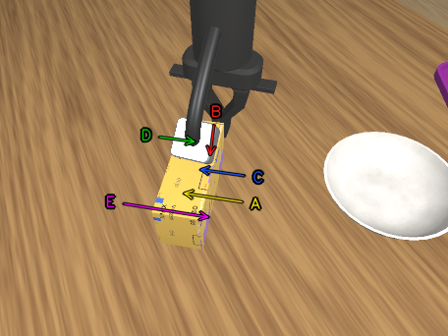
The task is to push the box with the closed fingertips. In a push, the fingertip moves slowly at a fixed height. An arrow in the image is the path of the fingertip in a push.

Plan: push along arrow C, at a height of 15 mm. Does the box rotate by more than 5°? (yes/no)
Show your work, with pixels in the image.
The push goes from (244, 175) to (201, 169).
In the image, it goes mostly left.
The center of mass is at (193, 181). Projected to the push's height, it's at (193, 188).
The push's line passes above the center of mass.
Pushing left, above the center of mass, turns it counterclockwise.
Answer: yes
